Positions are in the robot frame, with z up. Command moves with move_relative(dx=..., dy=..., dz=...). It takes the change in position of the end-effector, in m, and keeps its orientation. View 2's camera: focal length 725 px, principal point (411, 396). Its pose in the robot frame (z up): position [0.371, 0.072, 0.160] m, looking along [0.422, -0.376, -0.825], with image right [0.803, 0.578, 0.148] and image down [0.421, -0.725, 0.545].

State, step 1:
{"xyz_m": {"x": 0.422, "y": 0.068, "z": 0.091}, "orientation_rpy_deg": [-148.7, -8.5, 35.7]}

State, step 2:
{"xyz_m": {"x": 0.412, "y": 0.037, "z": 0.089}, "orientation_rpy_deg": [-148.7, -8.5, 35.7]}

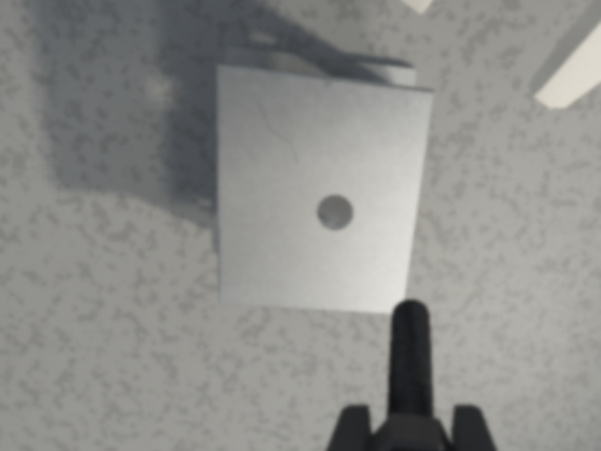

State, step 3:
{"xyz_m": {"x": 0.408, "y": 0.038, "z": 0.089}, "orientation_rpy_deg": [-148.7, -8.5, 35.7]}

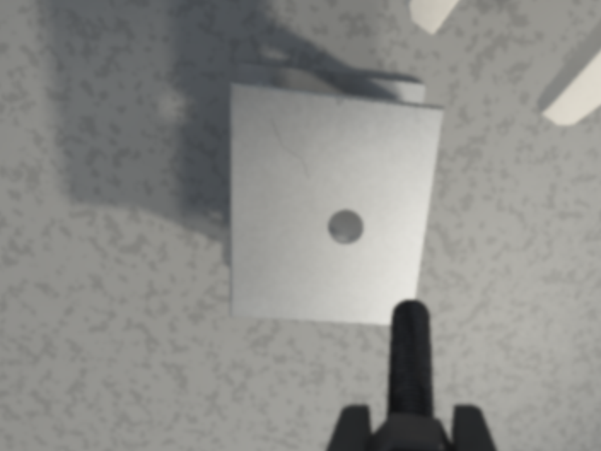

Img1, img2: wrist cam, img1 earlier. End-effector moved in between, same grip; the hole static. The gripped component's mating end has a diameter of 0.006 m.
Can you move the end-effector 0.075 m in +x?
move_relative(dx=0.075, dy=0.000, dz=0.000)
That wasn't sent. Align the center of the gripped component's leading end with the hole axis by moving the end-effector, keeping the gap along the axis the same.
move_relative(dx=-0.005, dy=-0.004, dz=0.000)
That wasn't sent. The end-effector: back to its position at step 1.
move_relative(dx=0.014, dy=0.030, dz=0.002)
